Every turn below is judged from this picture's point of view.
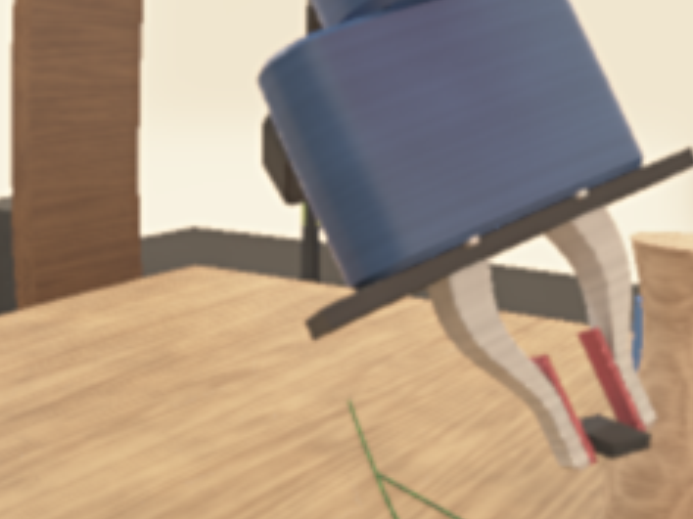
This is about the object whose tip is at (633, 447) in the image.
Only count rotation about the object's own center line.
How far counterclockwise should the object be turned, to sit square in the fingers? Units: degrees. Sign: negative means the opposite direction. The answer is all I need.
+19
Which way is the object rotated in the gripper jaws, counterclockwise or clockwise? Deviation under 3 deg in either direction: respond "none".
clockwise
